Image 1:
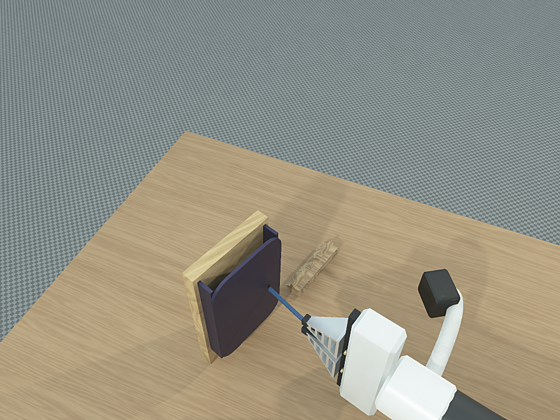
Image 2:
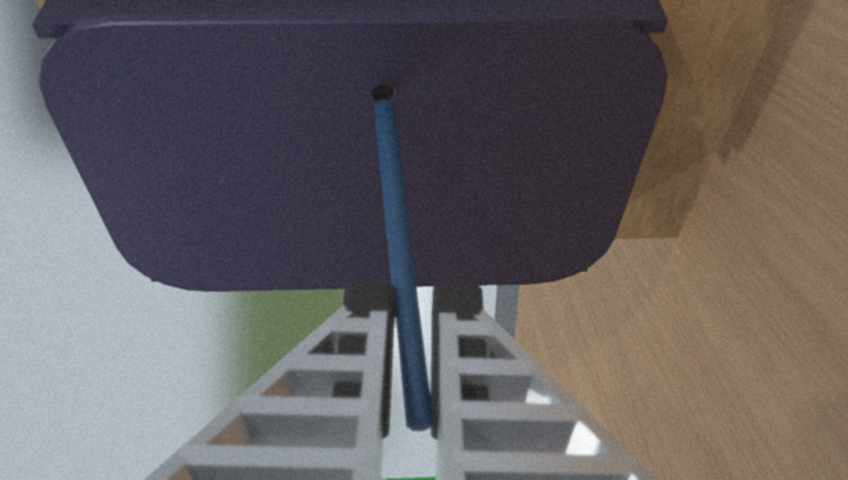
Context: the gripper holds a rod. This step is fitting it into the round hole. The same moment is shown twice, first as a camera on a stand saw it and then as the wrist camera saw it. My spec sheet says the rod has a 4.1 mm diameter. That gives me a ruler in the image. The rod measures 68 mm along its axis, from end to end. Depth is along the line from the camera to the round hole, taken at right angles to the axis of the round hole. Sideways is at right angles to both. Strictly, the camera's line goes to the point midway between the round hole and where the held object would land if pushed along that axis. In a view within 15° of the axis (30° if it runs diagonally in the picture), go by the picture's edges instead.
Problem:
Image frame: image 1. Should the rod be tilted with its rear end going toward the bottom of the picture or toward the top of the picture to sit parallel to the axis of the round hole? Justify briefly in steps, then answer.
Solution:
Leading end at (269, 288)
30 mm back along its center line: (292, 309)
If it were straight, that would be at (293, 307)
The difference has a component of 2.9 px toward the bottom of the picture
At about 1.11 px/mm, that's 2.9 / 1.11 = 2.6 mm
Its rear end leans asin(2.6 / 30) = 5° that way, so its leading end points toward the top of the picture
Answer: Up

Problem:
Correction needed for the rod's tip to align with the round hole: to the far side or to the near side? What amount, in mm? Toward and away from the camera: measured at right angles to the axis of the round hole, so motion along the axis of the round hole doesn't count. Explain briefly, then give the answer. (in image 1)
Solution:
Image 1: leading end at (269, 288), round hole at (268, 286)
Image 2: leading end at (384, 105), round hole at (383, 94)
Let g be the gap along the axis, d the offset away from image 1's camera, and s the offset downward in image 1
s ≈ 1.4 mm
In image 1 it looks 1.5 mm out along the axis: 0.94 g + 0.35 d = 1.5
In image 2 it looks 0.1 mm across the axis (right is positive): 0.9 d + 0.44 s = 0.1
Solving: g = 1.8 mm, d = -0.6 mm
Answer: Far side, 0.6 mm
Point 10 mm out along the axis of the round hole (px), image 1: (276, 292)
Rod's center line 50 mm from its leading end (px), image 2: (408, 317)
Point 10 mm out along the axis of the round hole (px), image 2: (383, 126)
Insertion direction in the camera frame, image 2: [-0.04, -0.76, 0.64]
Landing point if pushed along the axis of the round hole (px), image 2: (384, 100)
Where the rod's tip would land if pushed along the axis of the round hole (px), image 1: (267, 287)

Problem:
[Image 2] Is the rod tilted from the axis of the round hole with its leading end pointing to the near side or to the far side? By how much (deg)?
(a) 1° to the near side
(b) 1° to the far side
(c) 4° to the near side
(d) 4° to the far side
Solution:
c
